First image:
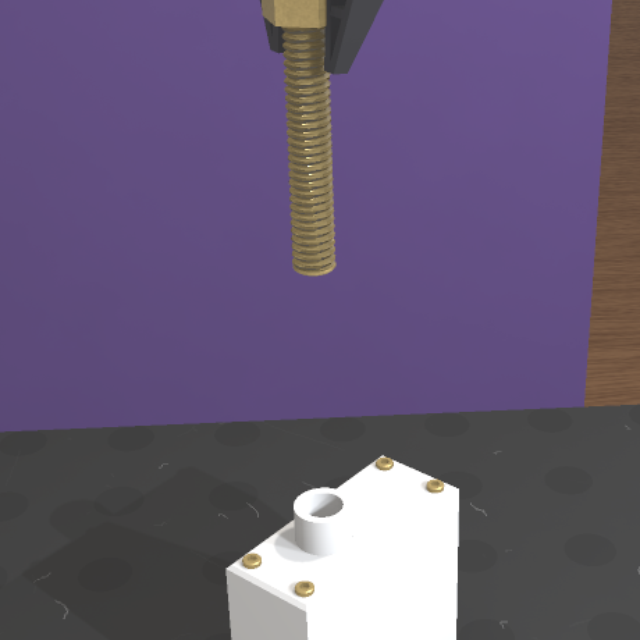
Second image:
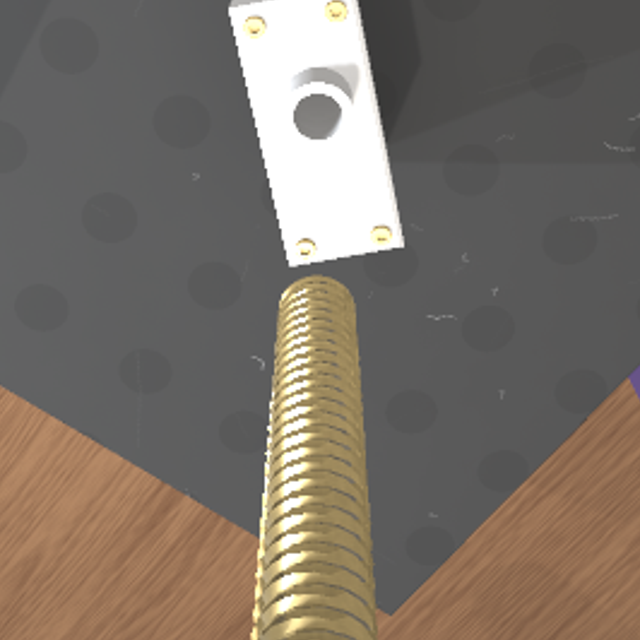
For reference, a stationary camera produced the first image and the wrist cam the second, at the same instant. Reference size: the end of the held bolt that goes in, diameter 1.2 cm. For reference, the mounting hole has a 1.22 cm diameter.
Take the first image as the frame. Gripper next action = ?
It's lined up and straight, so slide it straight in.
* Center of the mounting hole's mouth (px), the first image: [322, 504]
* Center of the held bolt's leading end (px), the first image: [314, 267]
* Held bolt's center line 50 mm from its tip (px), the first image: [307, 91]
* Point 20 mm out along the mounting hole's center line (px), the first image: [320, 449]
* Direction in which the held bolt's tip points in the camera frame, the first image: [0.00, 0.89, 0.46]
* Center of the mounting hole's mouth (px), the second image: [318, 116]
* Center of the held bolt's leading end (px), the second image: [316, 307]
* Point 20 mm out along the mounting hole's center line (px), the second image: [317, 150]
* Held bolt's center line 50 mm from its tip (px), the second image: [315, 604]
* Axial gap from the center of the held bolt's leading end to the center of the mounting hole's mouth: 79.2 mm
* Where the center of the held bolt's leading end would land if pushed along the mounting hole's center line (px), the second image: [318, 117]
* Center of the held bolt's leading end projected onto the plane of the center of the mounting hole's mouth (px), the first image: [322, 504]
